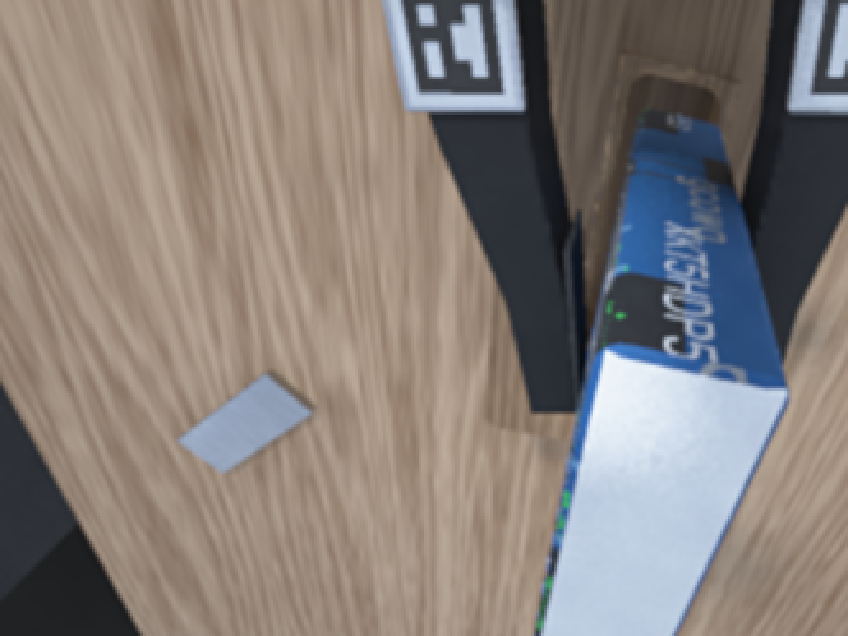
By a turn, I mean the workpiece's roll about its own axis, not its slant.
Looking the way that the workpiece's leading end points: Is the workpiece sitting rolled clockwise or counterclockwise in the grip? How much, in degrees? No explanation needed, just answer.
13 degrees clockwise
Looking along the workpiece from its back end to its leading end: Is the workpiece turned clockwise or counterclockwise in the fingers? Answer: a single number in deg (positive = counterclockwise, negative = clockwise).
-13
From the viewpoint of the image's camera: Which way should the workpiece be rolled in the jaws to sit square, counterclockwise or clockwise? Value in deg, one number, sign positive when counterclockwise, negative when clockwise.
13
